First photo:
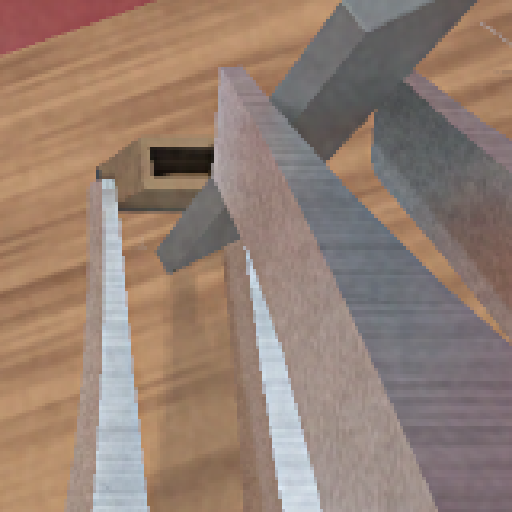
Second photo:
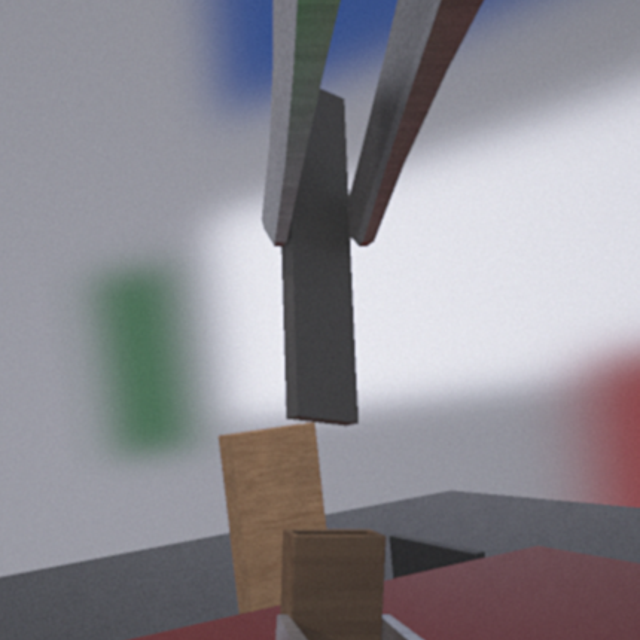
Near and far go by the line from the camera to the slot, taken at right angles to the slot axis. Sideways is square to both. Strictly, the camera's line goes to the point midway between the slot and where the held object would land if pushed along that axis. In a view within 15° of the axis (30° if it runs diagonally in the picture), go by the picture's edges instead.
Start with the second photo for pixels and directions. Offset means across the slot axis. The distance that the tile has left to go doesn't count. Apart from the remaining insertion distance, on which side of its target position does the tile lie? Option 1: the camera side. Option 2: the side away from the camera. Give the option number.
1
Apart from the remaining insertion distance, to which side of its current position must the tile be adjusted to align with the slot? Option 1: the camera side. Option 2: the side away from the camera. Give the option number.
2
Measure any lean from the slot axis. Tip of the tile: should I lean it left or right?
Left.
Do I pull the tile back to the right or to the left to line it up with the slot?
right
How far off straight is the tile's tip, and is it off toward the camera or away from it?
11°, toward the camera
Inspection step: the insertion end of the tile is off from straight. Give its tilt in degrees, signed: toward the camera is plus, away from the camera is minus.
11°
